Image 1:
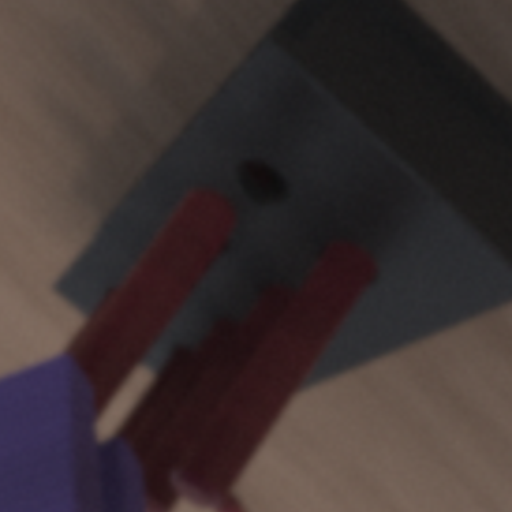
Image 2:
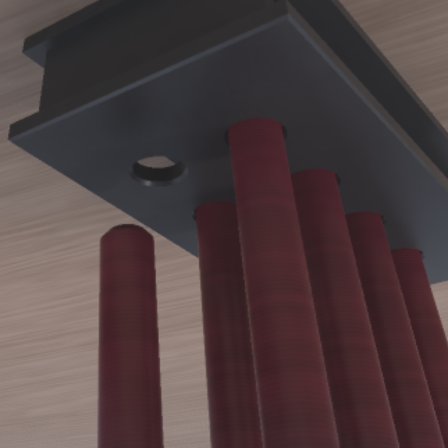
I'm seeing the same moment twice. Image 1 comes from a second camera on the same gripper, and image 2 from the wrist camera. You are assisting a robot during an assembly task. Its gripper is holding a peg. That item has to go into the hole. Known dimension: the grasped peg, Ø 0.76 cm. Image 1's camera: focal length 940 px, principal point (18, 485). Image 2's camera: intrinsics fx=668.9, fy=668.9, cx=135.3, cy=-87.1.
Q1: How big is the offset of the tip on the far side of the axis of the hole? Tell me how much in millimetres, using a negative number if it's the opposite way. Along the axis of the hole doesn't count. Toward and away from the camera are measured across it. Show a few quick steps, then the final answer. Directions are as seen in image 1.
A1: Image 1: tip at (215, 204), hole at (260, 185)
Image 2: tip at (126, 232), hole at (158, 171)
Let g be the gap along the axis, d the offset away from image 1's camera, and s the offset to the right in image 1
s ≈ -3.4 mm
In image 1 it looks 5.1 mm out along the axis: 0.79 g + 0.62 d + 0.01 s = 5.1
In image 2 it looks -4.7 mm across the axis (right is positive): 0.68 d + 0.73 s = -4.7
Solving: g = 9.1 mm, d = -3.3 mm
=> -3.3

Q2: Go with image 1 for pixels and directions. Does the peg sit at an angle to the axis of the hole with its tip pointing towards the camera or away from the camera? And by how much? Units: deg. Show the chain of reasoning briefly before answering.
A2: Tip at (215, 204)
20 mm back along its center line: (135, 315)
If it were straight, that would be at (133, 312)
The difference has a component of 1.9 px away from the camera
At about 3.82 px/mm, that's 1.9 / 3.82 = 0.5 mm
Its tail end leans asin(0.5 / 20) = 1° that way, so its tip points towards the camera
=> 1 degree towards
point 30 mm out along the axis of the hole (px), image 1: (143, 343)
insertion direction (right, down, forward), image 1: [0.58, -0.77, 0.27]
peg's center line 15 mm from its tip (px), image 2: (128, 355)
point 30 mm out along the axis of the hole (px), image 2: (164, 414)
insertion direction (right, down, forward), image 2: [0.00, -0.65, 0.76]
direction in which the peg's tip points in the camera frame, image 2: [-0.03, -0.65, 0.76]
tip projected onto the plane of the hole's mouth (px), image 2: (127, 172)
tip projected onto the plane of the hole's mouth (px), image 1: (249, 158)
